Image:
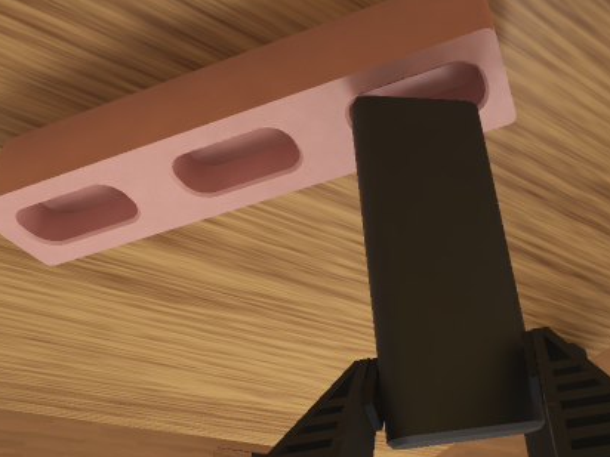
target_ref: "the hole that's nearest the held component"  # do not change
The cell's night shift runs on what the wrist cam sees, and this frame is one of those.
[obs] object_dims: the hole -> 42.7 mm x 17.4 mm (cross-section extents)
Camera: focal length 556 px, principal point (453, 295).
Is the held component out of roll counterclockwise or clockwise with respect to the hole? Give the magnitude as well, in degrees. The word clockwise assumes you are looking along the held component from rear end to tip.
30° clockwise

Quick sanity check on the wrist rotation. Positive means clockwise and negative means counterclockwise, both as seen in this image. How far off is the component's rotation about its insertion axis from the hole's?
30°

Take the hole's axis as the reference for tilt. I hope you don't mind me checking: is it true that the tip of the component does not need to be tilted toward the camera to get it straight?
Yes

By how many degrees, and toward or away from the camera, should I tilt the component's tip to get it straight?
14 degrees, away from the camera.

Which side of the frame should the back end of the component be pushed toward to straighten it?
Left

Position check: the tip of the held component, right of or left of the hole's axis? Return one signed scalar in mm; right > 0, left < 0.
-1

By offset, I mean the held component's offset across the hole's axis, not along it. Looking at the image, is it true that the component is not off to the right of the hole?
Yes

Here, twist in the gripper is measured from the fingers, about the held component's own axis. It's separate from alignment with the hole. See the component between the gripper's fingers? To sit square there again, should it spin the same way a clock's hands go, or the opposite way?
It should spin the opposite way to a clock's hands, by 24°.

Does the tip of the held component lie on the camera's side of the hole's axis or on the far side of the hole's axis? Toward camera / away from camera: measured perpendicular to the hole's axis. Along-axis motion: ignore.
Camera's side

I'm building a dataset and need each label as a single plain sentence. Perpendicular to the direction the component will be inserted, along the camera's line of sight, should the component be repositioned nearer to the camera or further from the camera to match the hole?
It should be repositioned further from the camera.
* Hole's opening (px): (417, 104)
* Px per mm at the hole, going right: 3.3
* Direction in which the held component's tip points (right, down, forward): [-0.15, -0.92, 0.36]
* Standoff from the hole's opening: 6 mm
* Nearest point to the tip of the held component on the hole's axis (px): (418, 116)
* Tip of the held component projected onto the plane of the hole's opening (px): (414, 98)
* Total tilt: 15°
